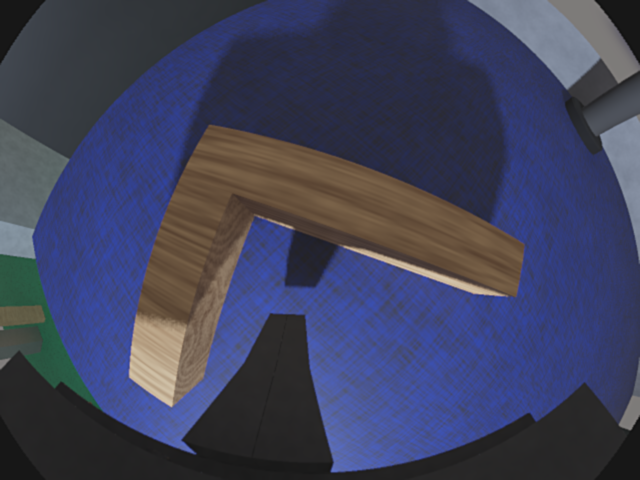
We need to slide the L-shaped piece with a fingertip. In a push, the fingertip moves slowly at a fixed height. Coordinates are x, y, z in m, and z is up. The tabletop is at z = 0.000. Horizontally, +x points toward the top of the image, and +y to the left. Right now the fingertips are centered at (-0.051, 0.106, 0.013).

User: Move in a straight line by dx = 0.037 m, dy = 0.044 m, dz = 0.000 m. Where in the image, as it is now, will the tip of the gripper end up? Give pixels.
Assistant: (194, 229)

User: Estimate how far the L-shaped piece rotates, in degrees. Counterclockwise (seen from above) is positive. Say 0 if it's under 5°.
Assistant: -12

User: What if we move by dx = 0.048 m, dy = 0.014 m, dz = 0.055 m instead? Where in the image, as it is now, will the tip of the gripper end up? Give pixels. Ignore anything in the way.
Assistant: (197, 128)

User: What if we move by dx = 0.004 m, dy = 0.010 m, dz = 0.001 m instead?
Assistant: (263, 309)
